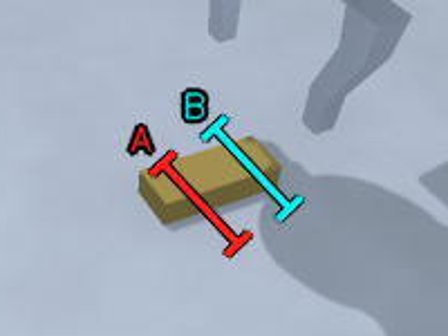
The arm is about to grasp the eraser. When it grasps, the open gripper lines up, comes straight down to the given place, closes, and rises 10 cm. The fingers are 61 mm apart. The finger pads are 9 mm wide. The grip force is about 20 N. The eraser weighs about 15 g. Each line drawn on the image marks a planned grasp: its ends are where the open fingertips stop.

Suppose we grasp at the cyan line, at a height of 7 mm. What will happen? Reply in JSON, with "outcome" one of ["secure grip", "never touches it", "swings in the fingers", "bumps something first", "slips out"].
{"outcome": "secure grip"}
